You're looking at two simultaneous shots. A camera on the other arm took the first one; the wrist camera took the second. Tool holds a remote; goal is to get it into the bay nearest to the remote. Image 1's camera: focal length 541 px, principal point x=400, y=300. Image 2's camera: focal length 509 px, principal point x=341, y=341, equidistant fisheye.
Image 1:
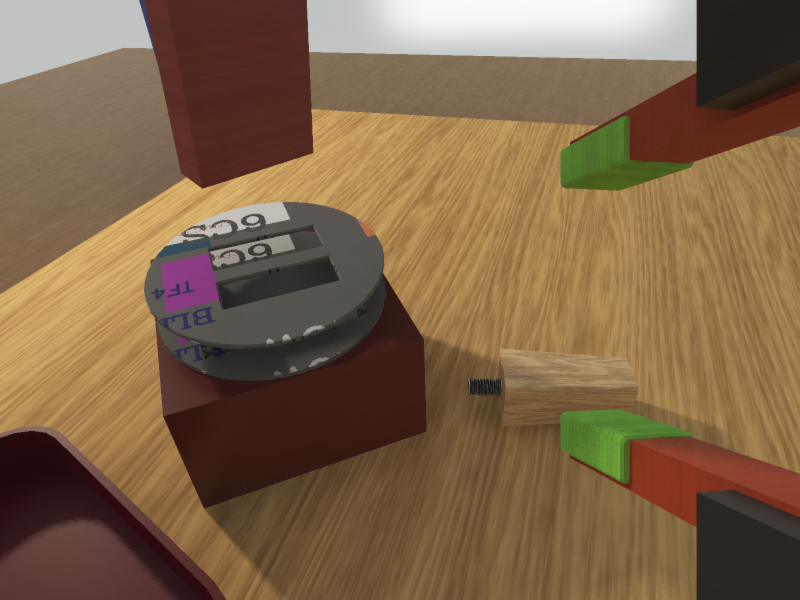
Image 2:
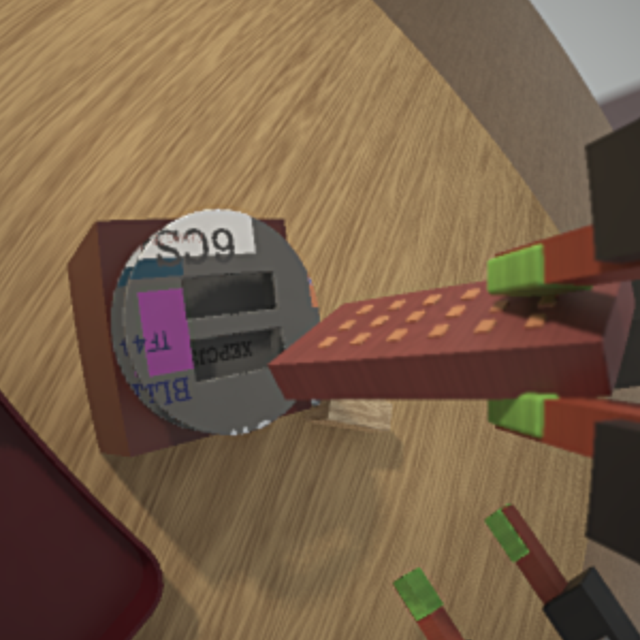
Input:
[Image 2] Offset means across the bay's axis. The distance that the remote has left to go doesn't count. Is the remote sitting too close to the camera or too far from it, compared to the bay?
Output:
Too close
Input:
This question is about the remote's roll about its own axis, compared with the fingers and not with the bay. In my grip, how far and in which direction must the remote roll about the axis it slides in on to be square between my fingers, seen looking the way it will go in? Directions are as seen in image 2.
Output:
30° clockwise
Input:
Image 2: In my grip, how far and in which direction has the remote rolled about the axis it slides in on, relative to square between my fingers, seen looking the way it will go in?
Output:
30° counterclockwise
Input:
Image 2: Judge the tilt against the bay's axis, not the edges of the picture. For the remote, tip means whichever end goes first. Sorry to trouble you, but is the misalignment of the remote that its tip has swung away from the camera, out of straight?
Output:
No
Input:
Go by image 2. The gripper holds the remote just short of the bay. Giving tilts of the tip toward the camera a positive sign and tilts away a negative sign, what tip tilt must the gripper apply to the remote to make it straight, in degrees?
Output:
-4°
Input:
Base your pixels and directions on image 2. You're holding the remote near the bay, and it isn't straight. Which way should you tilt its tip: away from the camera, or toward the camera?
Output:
away
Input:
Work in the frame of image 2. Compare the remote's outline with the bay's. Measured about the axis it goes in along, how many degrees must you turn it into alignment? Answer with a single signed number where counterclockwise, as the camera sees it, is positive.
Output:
-23 degrees
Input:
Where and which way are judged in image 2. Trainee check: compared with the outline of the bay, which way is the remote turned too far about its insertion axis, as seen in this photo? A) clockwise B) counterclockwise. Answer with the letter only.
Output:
B
